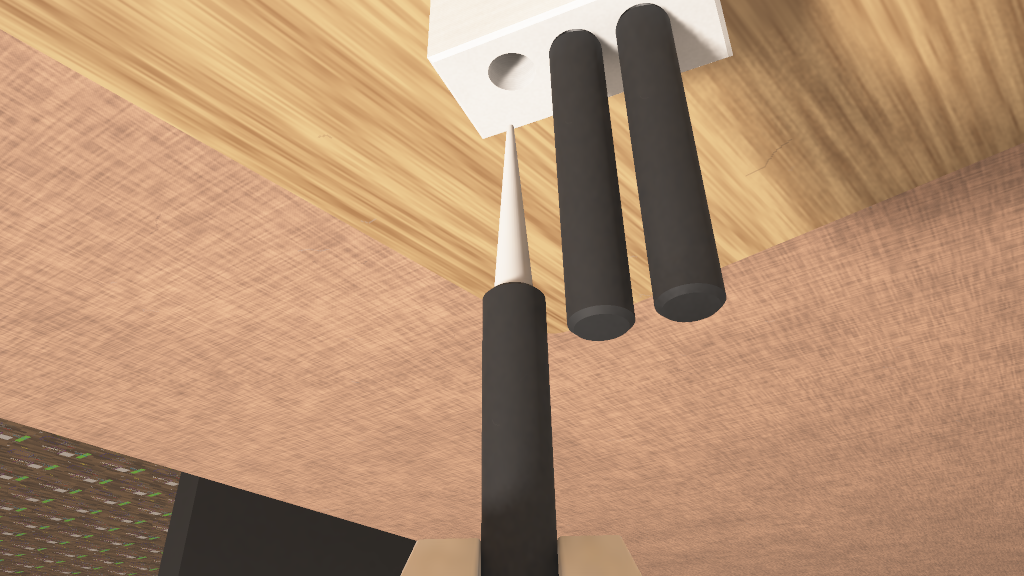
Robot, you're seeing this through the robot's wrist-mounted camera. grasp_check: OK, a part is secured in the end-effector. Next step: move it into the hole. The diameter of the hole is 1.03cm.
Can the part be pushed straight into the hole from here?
Yes. It's lined up and straight, so slide it straight in.
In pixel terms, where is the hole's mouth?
(511, 72)
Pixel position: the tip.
(510, 126)
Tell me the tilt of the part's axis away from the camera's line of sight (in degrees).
45
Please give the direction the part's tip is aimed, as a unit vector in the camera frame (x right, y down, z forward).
[-0.02, -0.85, 0.53]
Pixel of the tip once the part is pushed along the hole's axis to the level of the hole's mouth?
(509, 72)
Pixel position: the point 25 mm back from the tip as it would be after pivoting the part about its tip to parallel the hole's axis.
(512, 225)
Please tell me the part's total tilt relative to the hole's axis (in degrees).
0
